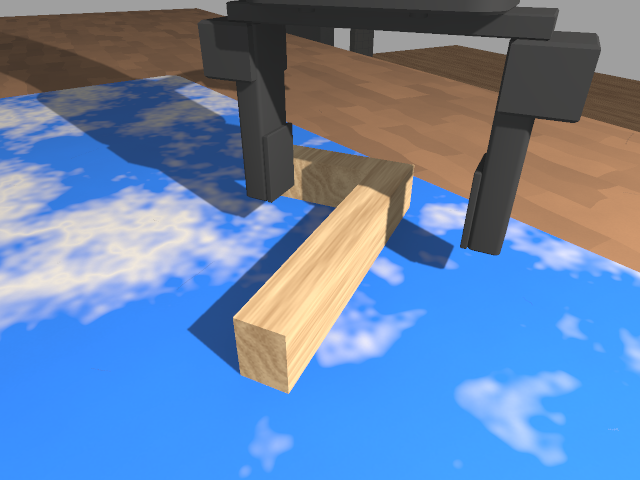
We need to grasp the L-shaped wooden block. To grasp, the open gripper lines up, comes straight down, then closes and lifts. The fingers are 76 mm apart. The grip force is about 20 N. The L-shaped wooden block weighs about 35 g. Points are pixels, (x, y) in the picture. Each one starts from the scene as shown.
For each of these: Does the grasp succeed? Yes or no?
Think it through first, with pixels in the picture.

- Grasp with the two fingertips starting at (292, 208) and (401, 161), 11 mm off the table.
Way in: clear.
The fingers overlap it by 11 mm from their tips.
Width at the pads: 23 mm
Once gripped, the pads press on it head-on.
Weight: about 35 g
Center of mass: (340, 222), 40 mm horizontally from the middle of where it's gripped
The pads can hold that.
Answer: Yes

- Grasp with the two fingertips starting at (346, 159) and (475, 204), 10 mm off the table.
Way in: clear.
The fingers overlap it by 11 mm from their tips.
They meet a corner or a slope.
That's too steep for friction to hold.
Answer: No

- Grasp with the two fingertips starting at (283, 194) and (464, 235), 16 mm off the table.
Way in: clear.
The fingers overlap it by 5 mm from their tips.
Width at the pads: 15 mm
Once gripped, the pads press on it head-on.
Weight: about 35 g
Center of mass: (340, 222), 9 mm horizontally from the middle of where it's gripped
The pads can hold that.
Answer: Yes

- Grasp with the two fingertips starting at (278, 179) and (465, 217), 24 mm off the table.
Way in: clear.
Between the pads: nothing. They close 2 mm short of it.
Answer: No

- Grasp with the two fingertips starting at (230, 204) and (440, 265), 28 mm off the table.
Way in: clear.
Between the pads: nothing. They close 6 mm short of it.
Answer: No

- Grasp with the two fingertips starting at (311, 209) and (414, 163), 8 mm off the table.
Way in: clear.
The fingers overlap it by 14 mm from their tips.
Width at the pads: 22 mm
Once gripped, the pads press on it head-on.
Weight: about 35 g
Center of mass: (340, 222), 39 mm horizontally from the middle of where it's gripped
The pads can hold that.
Answer: Yes
